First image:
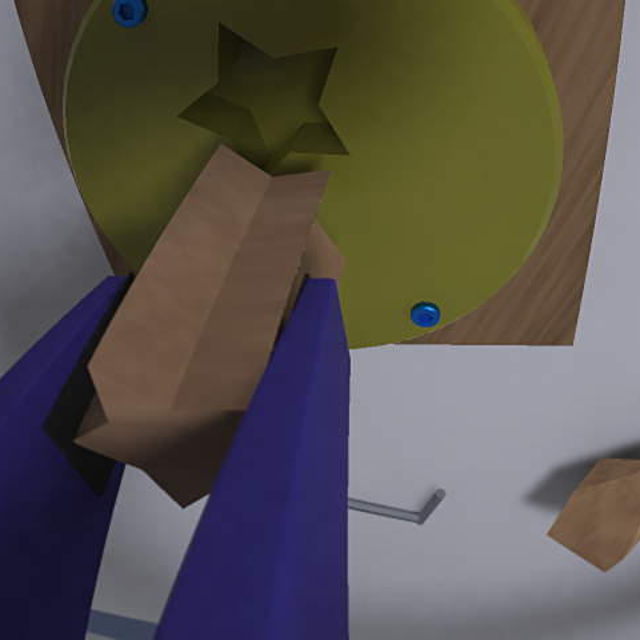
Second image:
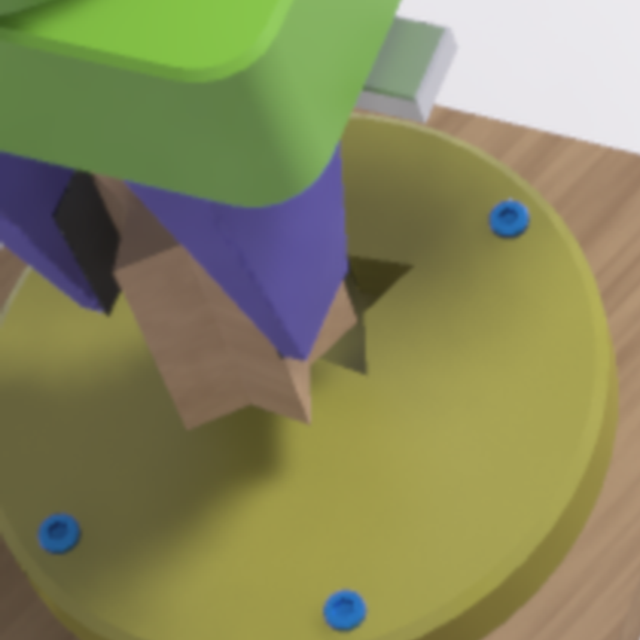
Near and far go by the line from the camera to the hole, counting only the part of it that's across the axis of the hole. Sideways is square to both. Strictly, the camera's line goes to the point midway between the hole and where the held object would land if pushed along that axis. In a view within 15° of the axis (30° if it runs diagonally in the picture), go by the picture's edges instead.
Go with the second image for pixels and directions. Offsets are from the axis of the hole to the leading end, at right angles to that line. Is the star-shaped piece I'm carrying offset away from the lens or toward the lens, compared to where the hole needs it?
It's offset toward the lens.

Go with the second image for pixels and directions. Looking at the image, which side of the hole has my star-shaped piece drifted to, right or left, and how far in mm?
Left, 11.0 mm

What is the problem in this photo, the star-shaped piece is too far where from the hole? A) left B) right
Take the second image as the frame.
A
